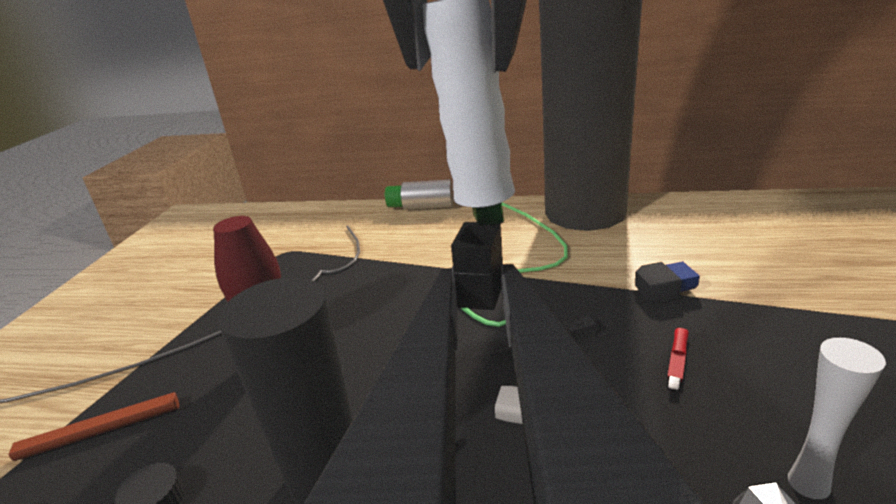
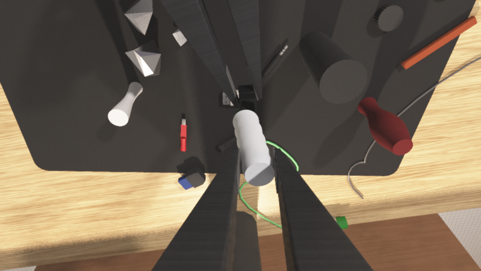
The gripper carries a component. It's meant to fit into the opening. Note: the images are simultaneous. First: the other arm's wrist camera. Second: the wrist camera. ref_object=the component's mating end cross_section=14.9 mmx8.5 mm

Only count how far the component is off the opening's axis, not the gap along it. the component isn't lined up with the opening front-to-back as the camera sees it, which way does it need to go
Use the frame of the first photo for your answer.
forward, toward the camera
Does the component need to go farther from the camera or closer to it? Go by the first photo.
Closer to the camera, by 1.8 mm.
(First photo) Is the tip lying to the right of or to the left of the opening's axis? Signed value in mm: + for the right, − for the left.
4.1
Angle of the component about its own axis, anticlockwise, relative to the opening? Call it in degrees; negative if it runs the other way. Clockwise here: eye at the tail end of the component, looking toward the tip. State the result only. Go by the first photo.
23.0
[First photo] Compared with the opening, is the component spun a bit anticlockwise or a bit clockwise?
anticlockwise
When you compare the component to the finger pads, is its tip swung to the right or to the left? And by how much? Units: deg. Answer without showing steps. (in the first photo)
8.9 degrees right
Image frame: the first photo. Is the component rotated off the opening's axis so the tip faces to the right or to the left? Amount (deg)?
4.6 degrees right
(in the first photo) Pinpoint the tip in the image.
(487, 218)
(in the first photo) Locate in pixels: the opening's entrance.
(476, 233)
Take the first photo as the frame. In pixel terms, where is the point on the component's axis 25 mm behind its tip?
(476, 145)
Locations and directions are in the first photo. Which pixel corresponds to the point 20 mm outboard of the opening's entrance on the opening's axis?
(472, 177)
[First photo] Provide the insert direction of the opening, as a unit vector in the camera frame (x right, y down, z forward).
[0.09, 0.89, 0.45]
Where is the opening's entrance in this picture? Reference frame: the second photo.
(248, 109)
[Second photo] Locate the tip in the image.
(244, 115)
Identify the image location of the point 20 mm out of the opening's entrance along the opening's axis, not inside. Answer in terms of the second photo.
(250, 123)
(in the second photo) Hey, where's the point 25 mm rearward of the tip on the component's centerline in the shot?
(249, 134)
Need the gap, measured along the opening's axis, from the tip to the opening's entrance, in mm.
4.8
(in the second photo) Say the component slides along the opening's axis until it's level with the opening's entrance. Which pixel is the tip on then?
(244, 112)
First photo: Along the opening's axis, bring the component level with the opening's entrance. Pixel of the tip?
(488, 230)
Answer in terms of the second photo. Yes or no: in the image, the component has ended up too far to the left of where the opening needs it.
Yes
